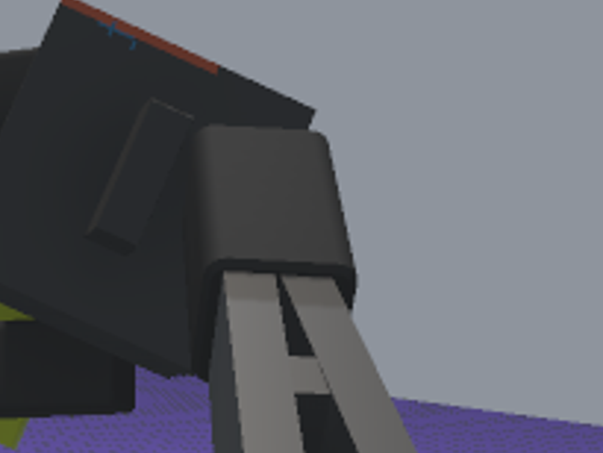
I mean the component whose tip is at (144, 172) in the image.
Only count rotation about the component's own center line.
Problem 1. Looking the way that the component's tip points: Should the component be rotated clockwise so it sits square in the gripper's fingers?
Yes
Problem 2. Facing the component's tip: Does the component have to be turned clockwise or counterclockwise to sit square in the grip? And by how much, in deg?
24° counterclockwise
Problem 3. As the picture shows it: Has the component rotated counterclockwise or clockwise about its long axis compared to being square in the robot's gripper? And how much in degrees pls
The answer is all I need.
24° clockwise
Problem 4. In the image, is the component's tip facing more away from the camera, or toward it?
Toward
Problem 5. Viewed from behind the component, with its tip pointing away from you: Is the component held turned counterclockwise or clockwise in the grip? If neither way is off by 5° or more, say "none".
Counterclockwise
